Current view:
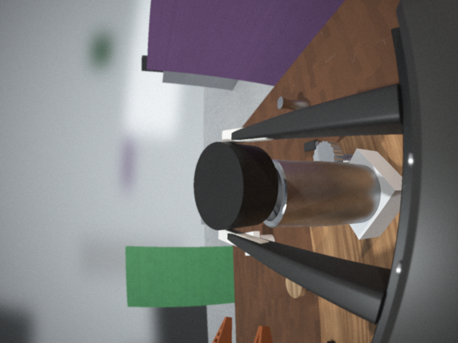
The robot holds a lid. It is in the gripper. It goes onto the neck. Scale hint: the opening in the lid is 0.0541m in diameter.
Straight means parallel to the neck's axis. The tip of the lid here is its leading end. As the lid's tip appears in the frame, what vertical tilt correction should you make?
Tip tilted down
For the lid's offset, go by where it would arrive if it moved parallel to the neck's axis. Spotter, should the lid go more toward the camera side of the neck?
No
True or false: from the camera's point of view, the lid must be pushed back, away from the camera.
True
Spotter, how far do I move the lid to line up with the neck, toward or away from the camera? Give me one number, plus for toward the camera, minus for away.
-5.0 mm
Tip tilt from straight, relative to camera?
20° away from the camera.
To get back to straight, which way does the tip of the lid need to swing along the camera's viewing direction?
Toward the camera
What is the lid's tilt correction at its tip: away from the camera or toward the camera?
The tip needs 20° toward the camera.
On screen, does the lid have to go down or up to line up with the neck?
Down
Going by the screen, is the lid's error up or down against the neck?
The error is up on the screen.
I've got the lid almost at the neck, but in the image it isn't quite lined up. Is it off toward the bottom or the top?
top
